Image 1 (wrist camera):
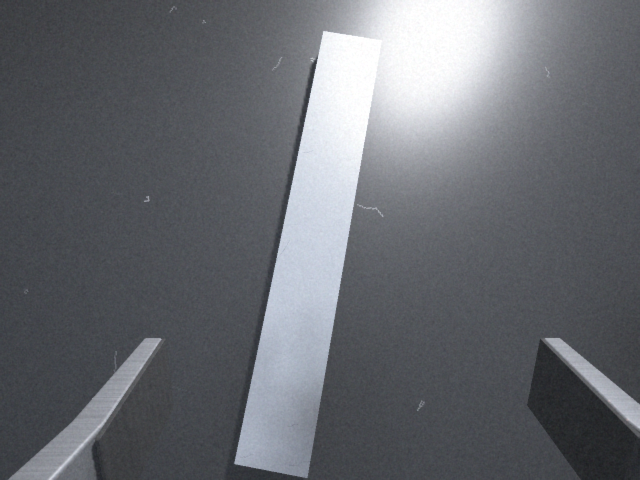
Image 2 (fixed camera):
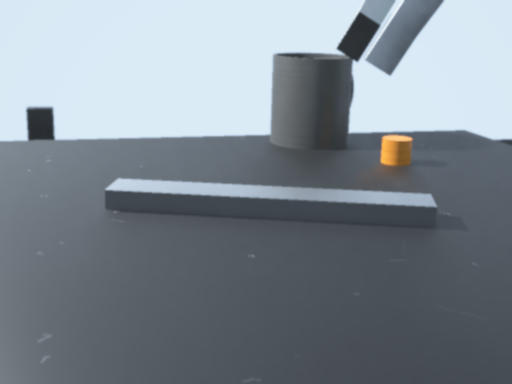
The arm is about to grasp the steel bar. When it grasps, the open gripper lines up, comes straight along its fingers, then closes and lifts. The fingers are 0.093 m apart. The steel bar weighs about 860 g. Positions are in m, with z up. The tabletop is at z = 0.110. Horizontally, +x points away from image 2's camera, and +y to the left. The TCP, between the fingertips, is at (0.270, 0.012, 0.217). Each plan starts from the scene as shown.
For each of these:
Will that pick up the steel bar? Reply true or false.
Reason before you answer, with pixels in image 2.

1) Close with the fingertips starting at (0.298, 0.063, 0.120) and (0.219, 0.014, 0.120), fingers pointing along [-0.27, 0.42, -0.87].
Open fingertips: (280, 184) and (358, 215)
Their height above the table: 0.010 m
Way in: clear.
The fingers overlap it by 0.011 m from their tips.
They meet a corner or a slope.
That's too steep for friction to hold.
Answer: false

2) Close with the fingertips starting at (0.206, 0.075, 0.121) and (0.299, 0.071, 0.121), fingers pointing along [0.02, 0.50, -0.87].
Open fingertips: (266, 217) and (270, 182)
Their height above the table: 0.011 m
Way in: clear.
The fingers overlap it by 0.010 m from their tips.
Width at the pads: 0.034 m
Once gripped, the pads press on it about 5° from head-on.
Weight: about 860 g
Center of mass: (269, 201)
The pads can hold that.
Answer: true

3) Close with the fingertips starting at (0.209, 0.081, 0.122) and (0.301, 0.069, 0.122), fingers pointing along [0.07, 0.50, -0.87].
Open fingertips: (257, 214) and (272, 180)
Their height above the table: 0.012 m
Way in: clear.
The fingers overlap it by 0.009 m from their tips.
Width at the pads: 0.033 m
Once gripped, the pads press on it head-on.
Weight: about 860 g
Center of mass: (269, 201)
The pads can hold that.
Answer: true

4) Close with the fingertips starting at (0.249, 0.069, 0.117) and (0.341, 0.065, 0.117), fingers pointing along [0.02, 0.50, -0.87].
Open fingertips: (274, 204) and (276, 174)
Their height above the table: 0.007 m
Way in: a finger hits the steel bar at (296, 196).
Answer: false

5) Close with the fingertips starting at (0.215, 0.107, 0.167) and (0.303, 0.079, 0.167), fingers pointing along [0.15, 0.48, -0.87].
Open fingertips: (218, 143) and (261, 122)
Their height above the table: 0.057 m
Way in: clear.
Between the pads: nothing. They close 0.043 m short of it.
Answer: false

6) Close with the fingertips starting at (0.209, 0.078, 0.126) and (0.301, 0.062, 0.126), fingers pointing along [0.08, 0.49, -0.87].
Open fingertips: (262, 208) and (281, 176)
Their height above the table: 0.016 m
Way in: clear.
The fingers overlap it by 0.004 m from their tips.
Width at the pads: 0.033 m
Once gripped, the pads press on it about 5° from head-on.
Weight: about 860 g
Center of mass: (269, 201)
The pads can hold that.
Answer: true
